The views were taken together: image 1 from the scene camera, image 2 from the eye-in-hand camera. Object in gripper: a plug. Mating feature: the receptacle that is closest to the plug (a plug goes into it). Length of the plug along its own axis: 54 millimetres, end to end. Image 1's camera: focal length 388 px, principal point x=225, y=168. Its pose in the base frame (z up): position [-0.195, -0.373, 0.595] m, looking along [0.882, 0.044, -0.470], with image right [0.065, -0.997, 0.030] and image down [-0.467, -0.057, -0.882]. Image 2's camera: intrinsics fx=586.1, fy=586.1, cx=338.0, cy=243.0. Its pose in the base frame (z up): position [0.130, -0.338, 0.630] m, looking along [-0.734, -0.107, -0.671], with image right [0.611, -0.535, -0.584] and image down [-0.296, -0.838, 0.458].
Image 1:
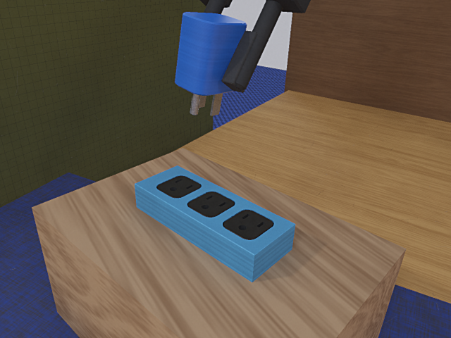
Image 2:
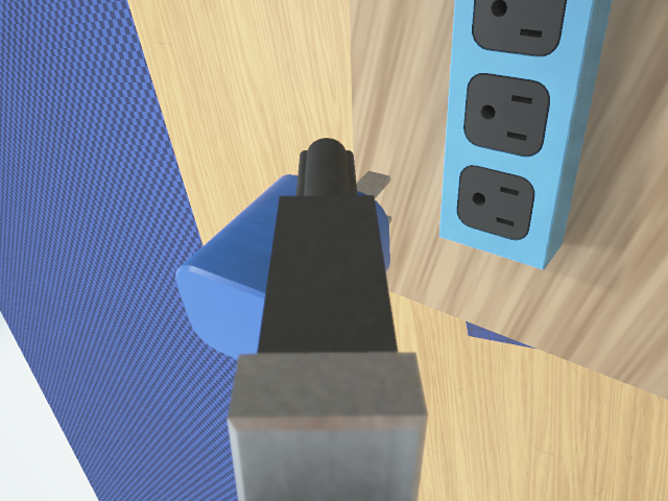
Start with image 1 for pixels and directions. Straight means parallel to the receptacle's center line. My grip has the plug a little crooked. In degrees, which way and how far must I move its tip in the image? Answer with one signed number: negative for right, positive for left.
-8.3°
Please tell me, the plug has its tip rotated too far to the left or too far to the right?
Too far to the left.
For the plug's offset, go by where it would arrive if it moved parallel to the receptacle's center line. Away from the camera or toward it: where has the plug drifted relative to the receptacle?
Toward it
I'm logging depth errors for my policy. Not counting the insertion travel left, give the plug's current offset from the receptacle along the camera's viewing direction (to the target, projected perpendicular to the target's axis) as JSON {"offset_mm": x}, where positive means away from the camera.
{"offset_mm": -7.5}
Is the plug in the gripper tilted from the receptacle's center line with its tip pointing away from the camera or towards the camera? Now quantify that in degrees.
1.3° away
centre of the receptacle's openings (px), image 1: x=211, y=203
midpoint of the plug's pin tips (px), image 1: x=201, y=112
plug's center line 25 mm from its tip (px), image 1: x=207, y=71
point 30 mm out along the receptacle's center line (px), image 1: x=211, y=165
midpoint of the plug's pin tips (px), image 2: x=363, y=191
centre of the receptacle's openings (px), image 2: x=504, y=115
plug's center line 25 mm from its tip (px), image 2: x=313, y=245
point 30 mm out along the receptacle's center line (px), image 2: x=465, y=146
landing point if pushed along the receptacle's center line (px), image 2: x=475, y=110
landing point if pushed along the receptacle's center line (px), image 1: x=201, y=209
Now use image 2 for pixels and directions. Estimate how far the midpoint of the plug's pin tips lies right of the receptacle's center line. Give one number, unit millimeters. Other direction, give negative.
-10.3
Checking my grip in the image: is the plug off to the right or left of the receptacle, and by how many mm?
Left, 10.3 mm
